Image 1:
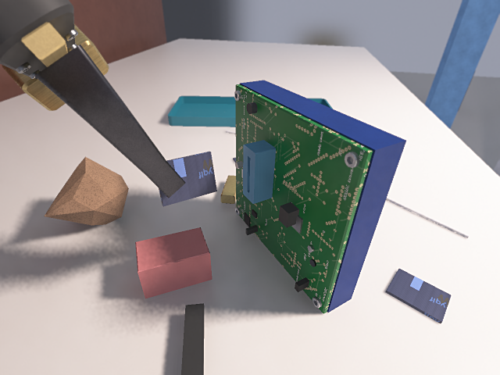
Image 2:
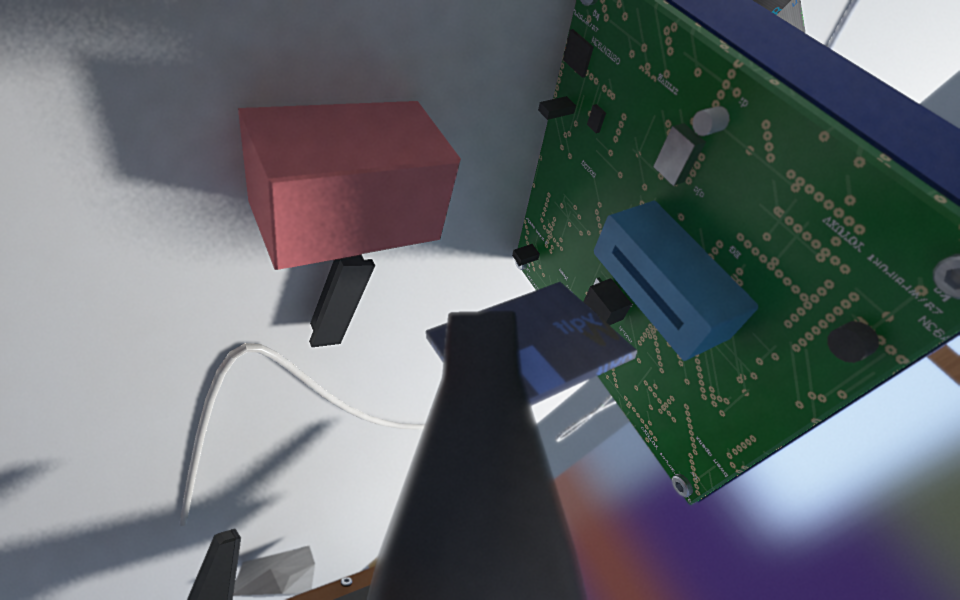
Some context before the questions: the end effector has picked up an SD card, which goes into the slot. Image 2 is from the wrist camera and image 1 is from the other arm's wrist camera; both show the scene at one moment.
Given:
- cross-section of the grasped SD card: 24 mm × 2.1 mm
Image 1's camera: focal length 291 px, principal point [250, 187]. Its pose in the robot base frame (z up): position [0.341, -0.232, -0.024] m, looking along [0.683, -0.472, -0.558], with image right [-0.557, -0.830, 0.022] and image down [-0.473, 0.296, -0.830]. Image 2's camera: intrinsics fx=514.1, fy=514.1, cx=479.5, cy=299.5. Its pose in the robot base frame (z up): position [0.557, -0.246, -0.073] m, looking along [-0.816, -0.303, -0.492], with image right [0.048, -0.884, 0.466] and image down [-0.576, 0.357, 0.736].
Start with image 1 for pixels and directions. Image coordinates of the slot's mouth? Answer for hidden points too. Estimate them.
[248, 175]
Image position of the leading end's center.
[213, 171]
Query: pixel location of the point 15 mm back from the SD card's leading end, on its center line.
[188, 177]
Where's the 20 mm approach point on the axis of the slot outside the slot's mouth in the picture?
[218, 183]
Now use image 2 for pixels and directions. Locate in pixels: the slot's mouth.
[645, 285]
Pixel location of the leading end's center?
[595, 316]
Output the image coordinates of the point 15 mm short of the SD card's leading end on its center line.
[533, 342]
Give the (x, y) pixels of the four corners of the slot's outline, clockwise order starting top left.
[615, 244], [684, 323], [678, 330], [611, 252]
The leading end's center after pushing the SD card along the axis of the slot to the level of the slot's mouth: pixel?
[670, 285]
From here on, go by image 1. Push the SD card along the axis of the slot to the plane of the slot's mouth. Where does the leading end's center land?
[243, 163]
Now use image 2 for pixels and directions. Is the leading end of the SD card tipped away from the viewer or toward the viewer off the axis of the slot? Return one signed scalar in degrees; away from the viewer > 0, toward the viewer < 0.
1
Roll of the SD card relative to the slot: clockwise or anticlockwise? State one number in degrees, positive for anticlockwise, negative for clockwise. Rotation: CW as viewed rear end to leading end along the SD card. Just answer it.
15
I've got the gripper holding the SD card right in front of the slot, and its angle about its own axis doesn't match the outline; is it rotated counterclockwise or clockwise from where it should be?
It's rotated 15° counterclockwise from where it should be.
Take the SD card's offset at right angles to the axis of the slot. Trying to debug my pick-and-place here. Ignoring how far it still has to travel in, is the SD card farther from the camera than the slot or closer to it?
Closer
